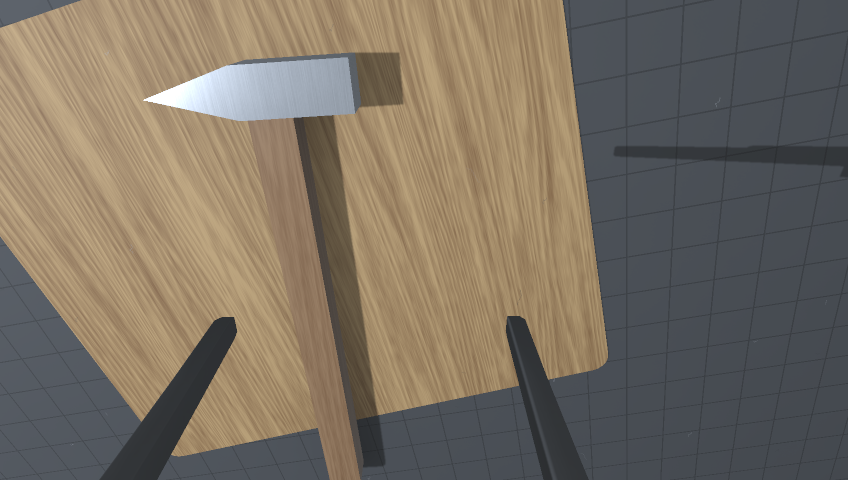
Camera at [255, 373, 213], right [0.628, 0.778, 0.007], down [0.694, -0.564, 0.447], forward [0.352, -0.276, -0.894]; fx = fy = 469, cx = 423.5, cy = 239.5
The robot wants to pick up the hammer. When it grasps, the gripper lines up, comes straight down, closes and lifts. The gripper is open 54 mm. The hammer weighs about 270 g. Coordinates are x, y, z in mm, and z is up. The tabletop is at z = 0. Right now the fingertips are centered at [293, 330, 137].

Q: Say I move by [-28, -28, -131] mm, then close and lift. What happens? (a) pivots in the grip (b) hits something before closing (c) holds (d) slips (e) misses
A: c
